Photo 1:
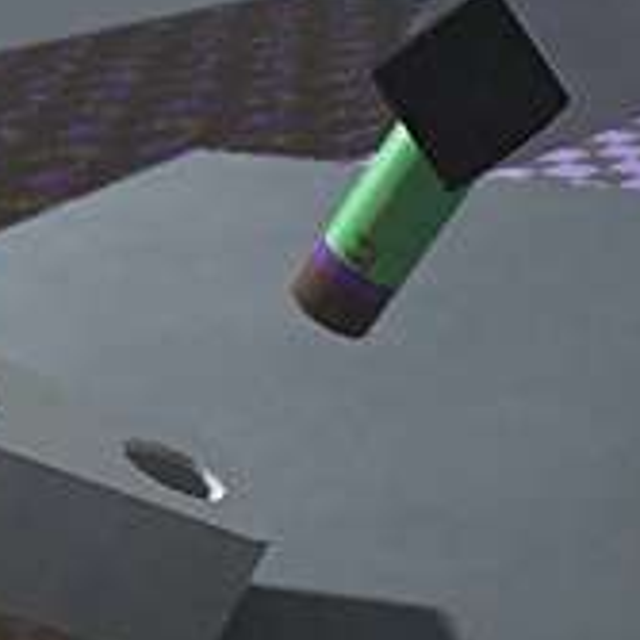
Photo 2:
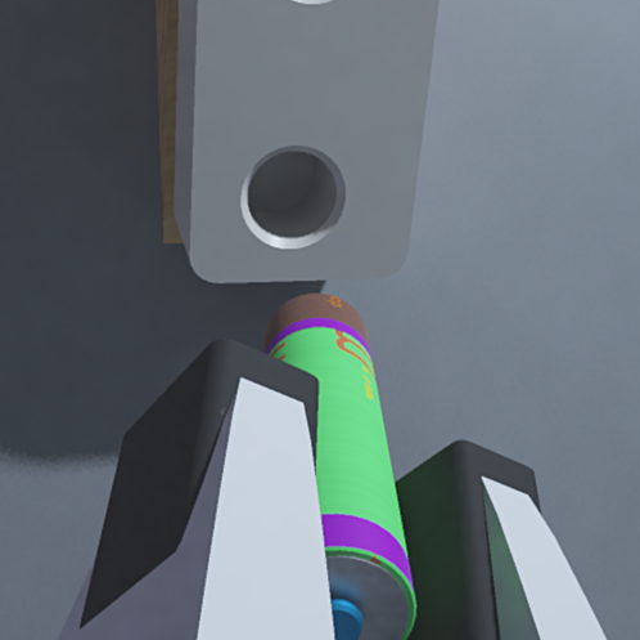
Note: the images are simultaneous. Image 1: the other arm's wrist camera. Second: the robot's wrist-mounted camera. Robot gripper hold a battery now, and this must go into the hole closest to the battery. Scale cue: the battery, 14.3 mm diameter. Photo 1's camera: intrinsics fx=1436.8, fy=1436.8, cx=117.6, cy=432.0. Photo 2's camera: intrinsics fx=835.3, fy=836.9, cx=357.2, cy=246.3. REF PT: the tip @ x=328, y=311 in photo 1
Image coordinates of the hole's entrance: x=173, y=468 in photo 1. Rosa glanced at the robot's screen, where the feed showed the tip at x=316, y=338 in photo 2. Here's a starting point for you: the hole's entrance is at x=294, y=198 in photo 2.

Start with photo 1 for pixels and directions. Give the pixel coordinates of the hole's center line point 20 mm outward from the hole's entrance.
x=225, y=364
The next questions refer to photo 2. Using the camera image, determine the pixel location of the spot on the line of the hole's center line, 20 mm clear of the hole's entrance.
x=324, y=236
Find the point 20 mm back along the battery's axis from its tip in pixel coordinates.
x=320, y=418
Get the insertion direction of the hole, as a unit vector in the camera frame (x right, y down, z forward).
[-0.30, -0.35, 0.89]
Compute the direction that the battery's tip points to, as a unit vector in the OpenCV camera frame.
[-0.07, -0.37, 0.93]
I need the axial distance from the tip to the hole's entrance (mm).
35.4
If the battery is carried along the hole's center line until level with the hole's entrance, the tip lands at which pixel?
x=264, y=250
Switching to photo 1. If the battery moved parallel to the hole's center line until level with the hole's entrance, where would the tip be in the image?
x=229, y=499
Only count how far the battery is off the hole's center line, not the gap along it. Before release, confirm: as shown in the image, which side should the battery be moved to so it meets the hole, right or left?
Left
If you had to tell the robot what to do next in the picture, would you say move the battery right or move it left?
I'd say move it left.
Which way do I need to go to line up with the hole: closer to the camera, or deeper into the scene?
Deeper into the scene.
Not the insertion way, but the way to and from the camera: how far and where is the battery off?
1.0 mm too close to the camera
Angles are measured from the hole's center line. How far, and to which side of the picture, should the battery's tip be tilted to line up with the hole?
6.2° to the right
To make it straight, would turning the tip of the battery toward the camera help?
Yes
